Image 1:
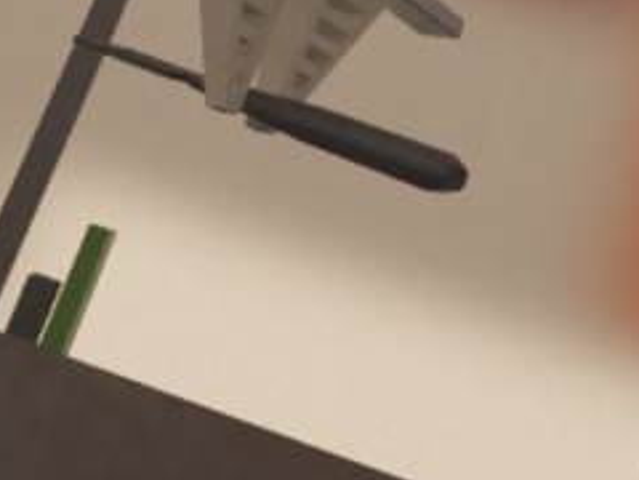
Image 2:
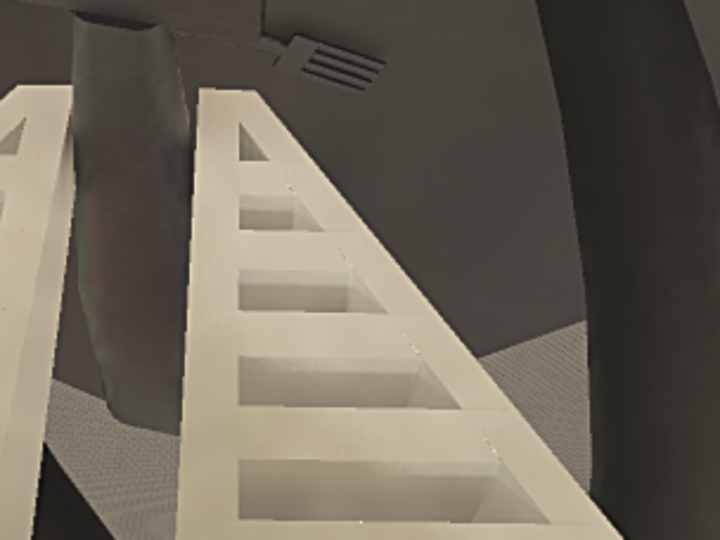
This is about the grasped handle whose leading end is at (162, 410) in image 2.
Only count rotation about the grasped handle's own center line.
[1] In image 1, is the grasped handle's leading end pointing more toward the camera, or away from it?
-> Toward

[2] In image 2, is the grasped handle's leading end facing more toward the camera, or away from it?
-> Away

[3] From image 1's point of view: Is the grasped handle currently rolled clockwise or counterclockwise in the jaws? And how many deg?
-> 11 degrees counterclockwise
